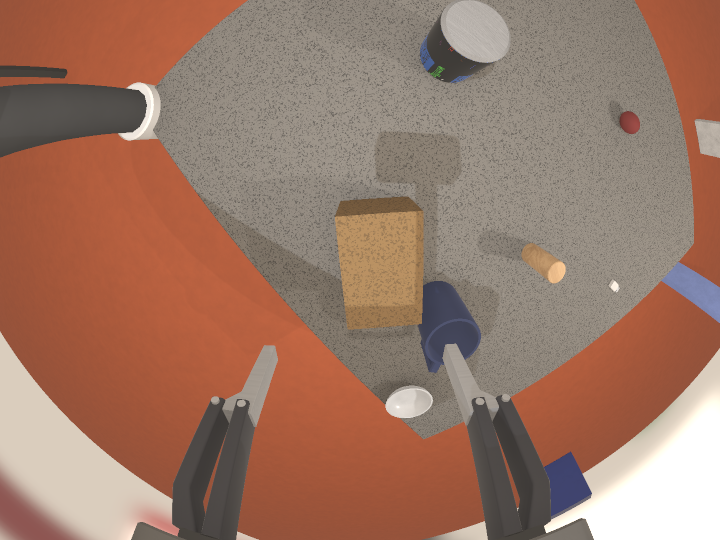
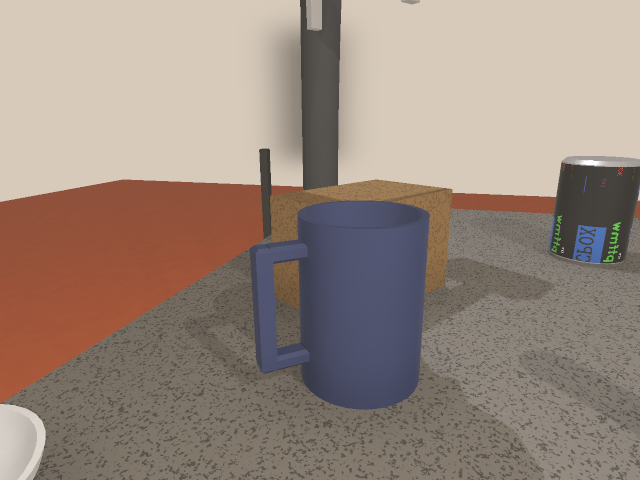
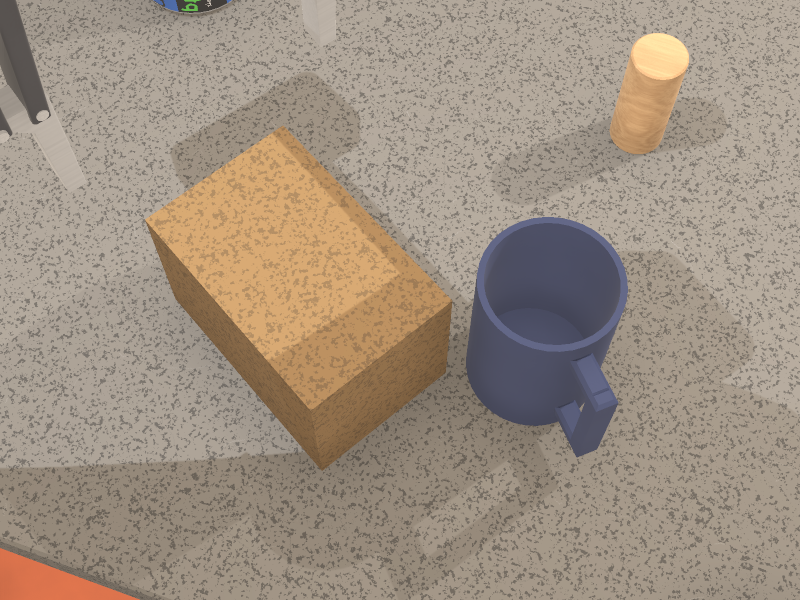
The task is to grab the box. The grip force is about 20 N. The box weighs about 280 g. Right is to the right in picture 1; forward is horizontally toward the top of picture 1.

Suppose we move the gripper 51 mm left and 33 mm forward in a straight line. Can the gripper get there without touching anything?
Yes
